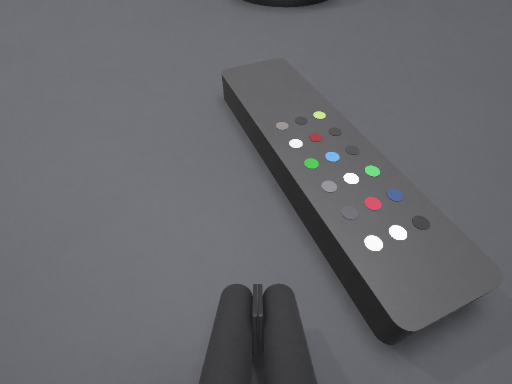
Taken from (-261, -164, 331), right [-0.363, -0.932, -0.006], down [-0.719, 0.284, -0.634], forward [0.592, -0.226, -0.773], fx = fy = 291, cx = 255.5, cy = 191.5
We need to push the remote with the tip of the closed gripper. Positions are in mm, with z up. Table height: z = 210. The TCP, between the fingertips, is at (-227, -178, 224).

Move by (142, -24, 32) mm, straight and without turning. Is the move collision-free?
Yes
